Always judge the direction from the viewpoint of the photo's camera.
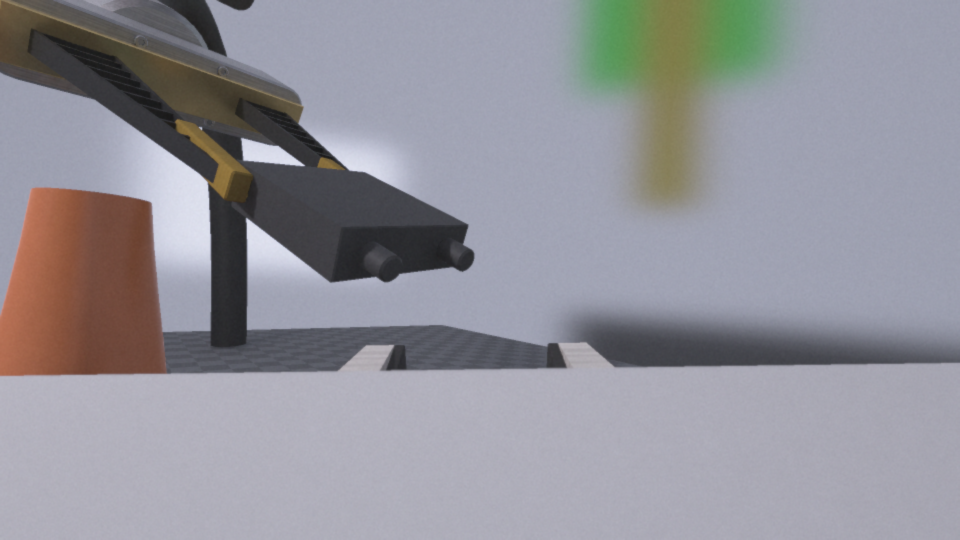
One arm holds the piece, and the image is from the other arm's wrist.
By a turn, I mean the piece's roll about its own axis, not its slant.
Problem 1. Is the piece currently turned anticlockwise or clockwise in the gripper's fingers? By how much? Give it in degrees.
7° anticlockwise
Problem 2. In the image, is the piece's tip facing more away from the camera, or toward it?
Toward
